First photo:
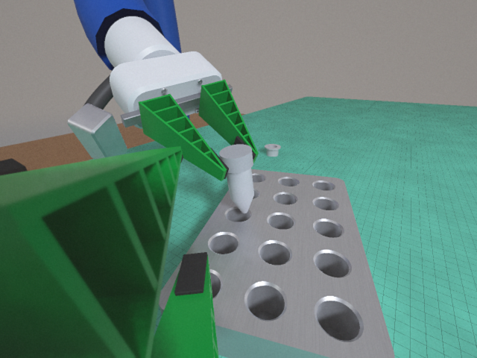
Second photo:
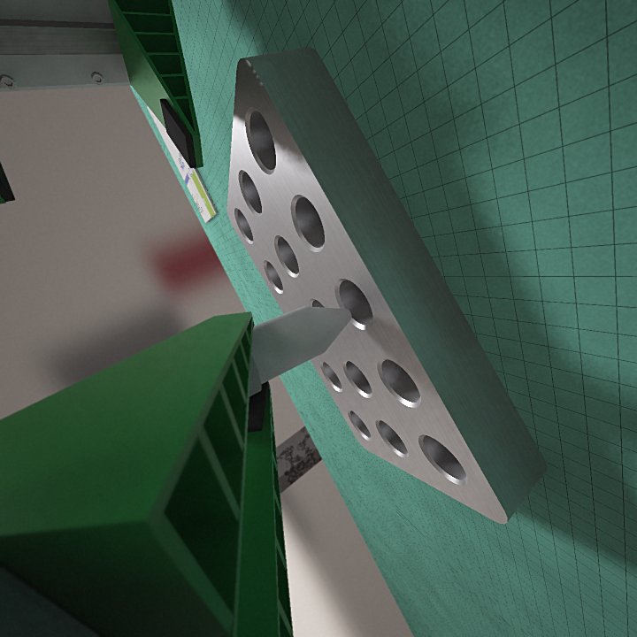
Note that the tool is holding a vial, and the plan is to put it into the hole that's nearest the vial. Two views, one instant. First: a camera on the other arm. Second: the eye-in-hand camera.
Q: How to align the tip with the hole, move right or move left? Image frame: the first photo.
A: Left
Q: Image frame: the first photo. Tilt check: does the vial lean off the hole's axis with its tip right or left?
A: Right
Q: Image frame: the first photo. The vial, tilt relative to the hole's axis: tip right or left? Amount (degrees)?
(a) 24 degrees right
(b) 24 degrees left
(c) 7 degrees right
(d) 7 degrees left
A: c
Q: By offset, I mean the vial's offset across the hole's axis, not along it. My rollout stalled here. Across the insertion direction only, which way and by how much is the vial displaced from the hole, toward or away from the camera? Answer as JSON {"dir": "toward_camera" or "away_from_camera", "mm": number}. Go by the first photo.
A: {"dir": "away_from_camera", "mm": 1.3}
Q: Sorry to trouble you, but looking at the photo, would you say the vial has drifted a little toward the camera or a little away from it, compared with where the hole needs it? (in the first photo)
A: away
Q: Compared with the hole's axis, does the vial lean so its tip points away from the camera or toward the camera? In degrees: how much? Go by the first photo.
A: 5 degrees away
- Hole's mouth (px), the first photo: (238, 213)
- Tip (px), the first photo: (244, 211)
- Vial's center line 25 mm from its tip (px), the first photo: (241, 188)
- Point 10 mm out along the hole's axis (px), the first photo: (237, 204)
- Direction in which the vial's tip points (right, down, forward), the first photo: [0.13, 0.83, 0.54]
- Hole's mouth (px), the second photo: (352, 304)
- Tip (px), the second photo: (347, 314)
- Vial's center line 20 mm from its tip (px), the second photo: (309, 331)
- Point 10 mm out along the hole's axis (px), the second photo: (334, 316)
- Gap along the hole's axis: 1.5 mm
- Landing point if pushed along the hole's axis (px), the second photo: (350, 312)
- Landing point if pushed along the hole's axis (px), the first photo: (244, 212)
